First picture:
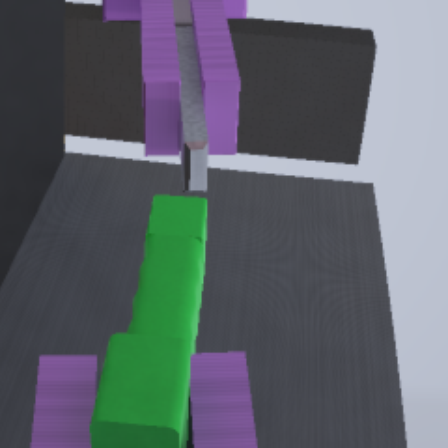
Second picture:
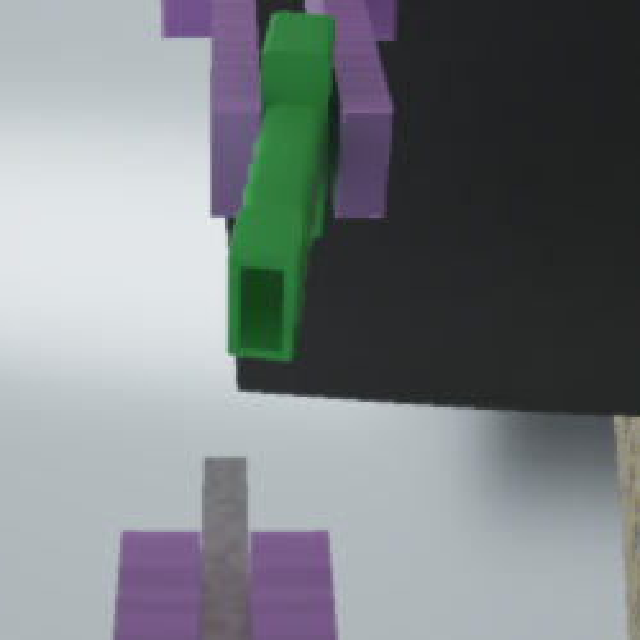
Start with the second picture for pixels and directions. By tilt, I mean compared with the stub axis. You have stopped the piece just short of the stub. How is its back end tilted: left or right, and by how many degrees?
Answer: Right, 8°

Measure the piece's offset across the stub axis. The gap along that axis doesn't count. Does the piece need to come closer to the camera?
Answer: No.

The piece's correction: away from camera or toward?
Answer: Away from the camera.

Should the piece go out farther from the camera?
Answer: Yes

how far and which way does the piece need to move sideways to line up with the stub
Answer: 4.7 mm left
